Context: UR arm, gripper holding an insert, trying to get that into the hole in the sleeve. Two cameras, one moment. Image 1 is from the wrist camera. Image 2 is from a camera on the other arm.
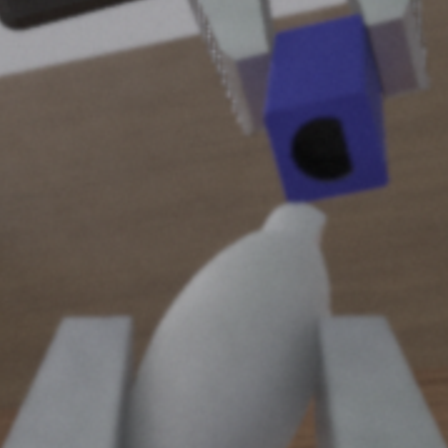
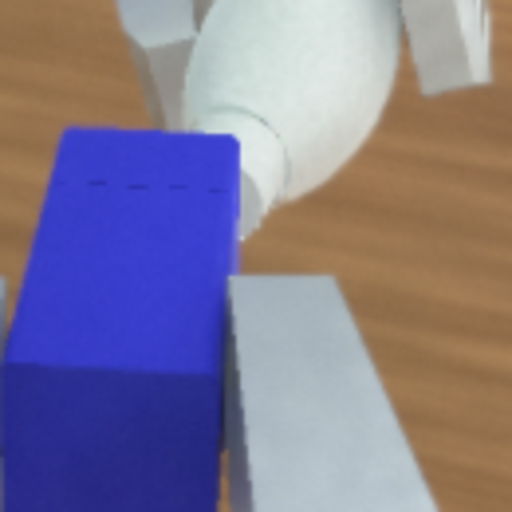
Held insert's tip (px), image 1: x=301, y=233
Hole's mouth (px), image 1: x=326, y=149
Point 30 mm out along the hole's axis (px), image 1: x=322, y=309
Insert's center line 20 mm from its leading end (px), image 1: x=238, y=356
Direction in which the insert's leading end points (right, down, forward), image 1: [0.31, -0.36, 0.88]
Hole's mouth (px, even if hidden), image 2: x=150, y=210
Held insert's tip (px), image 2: x=213, y=198
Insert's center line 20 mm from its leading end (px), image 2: x=292, y=65
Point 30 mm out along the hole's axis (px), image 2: x=185, y=1
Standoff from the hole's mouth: 9 mm
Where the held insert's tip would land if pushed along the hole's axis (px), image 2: x=204, y=272
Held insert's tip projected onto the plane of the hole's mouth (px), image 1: x=304, y=192
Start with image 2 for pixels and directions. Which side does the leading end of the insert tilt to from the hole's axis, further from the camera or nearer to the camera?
Further
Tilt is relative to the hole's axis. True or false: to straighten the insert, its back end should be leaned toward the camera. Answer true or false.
false
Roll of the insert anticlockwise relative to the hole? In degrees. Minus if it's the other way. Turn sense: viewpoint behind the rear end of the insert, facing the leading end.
-25
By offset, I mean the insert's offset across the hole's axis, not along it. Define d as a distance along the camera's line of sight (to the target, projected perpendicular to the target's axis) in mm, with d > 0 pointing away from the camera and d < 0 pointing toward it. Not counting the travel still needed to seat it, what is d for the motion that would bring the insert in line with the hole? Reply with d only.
-4
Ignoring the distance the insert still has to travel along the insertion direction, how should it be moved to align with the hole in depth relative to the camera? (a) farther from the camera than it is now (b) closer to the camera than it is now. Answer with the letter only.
b
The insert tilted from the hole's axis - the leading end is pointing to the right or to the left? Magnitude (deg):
14 degrees left
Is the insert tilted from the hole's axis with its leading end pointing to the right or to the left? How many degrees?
14 degrees left
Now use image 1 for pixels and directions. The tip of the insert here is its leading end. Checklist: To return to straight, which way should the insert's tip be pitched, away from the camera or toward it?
The tip should be pitched 3° away from the camera.
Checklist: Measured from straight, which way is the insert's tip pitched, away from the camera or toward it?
The tip is pitched 3° toward the camera.
